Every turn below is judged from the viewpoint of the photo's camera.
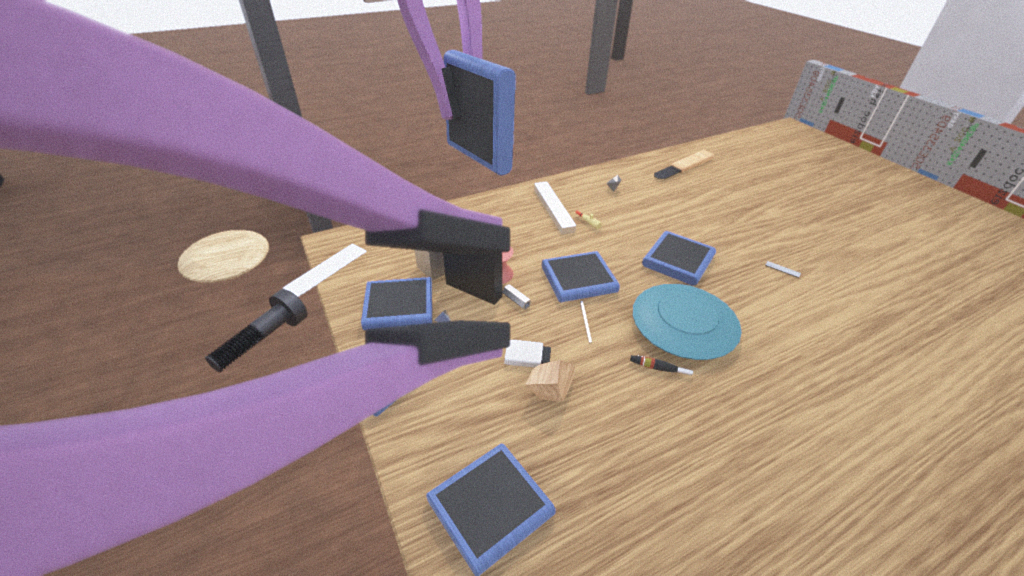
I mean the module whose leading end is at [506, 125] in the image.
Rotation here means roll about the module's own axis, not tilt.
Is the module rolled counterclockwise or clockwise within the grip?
clockwise

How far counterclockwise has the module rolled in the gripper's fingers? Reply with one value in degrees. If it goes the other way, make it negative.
-4

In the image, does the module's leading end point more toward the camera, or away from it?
toward
